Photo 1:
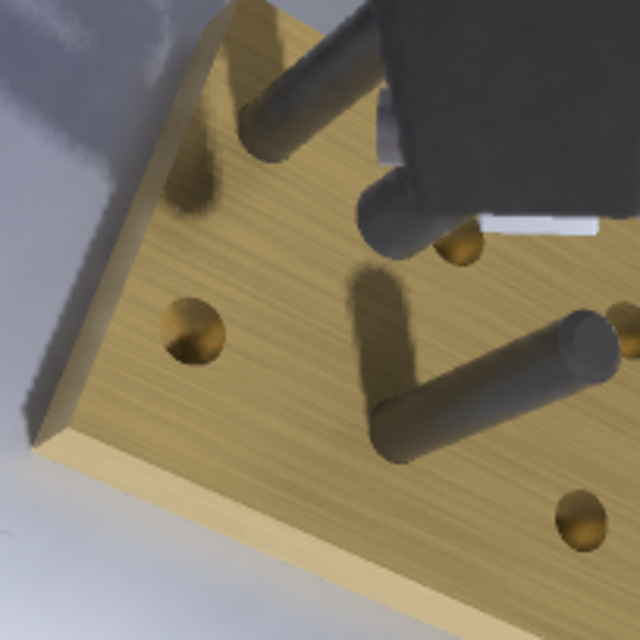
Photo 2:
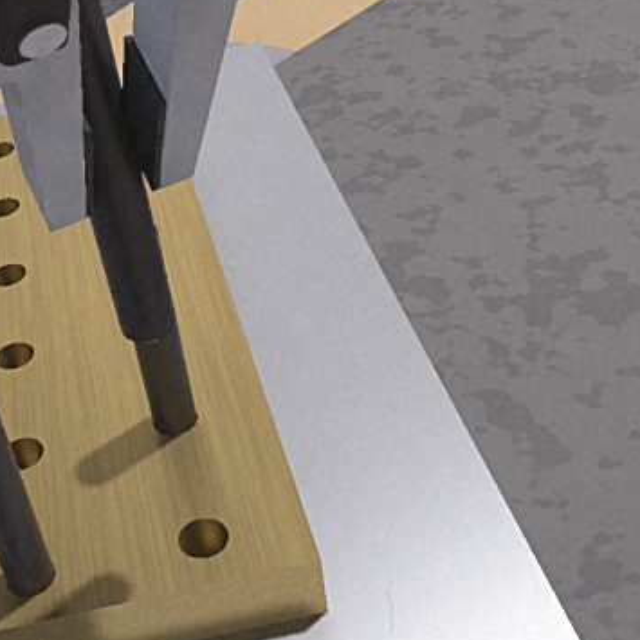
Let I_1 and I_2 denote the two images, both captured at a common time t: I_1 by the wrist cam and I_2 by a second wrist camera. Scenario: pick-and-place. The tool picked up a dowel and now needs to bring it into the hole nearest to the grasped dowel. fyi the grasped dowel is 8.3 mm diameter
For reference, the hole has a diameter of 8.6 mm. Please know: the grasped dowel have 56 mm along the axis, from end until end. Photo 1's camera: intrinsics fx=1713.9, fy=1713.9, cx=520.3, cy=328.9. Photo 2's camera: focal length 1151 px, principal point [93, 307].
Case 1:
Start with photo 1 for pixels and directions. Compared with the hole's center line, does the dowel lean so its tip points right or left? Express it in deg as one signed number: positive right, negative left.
0
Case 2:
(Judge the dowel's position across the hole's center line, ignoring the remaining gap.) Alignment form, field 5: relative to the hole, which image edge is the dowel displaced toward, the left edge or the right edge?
Right edge
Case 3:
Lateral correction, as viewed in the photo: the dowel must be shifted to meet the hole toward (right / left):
Left
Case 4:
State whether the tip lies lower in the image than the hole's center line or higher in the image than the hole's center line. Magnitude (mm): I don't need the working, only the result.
0 mm
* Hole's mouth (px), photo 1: [192, 331]
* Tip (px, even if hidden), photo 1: [386, 224]
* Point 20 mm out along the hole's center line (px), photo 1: [262, 284]
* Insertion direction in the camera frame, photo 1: [-0.54, 0.26, 0.80]
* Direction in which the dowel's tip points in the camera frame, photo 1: [-0.54, 0.28, 0.79]
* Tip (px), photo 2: [150, 329]
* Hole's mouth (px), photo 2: [203, 538]
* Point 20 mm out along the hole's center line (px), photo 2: [184, 454]
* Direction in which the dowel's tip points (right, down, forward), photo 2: [0.22, 0.76, 0.61]
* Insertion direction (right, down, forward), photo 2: [0.21, 0.77, 0.60]
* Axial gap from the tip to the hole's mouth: 43 mm
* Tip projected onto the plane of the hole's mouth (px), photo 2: [196, 526]
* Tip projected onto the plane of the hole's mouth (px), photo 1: [214, 335]
